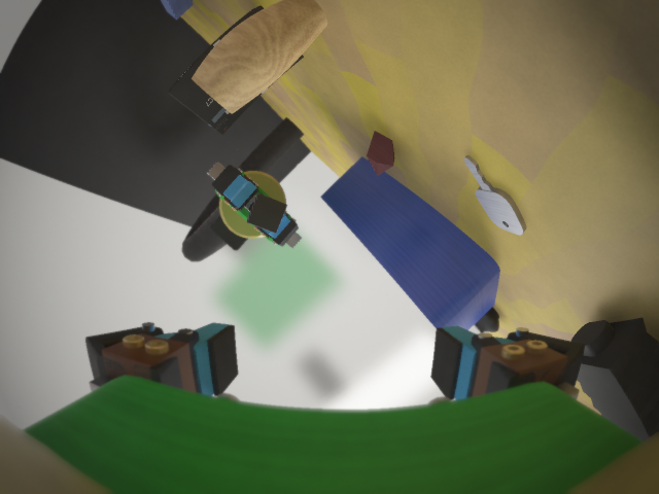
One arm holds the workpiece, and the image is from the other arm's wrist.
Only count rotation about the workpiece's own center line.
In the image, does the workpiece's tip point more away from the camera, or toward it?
Toward

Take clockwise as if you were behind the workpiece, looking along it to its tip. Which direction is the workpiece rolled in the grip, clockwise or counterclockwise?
Clockwise

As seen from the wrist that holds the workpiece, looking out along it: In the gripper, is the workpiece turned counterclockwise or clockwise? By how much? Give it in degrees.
Clockwise, 20°

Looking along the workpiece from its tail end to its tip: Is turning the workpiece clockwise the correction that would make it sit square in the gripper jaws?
No
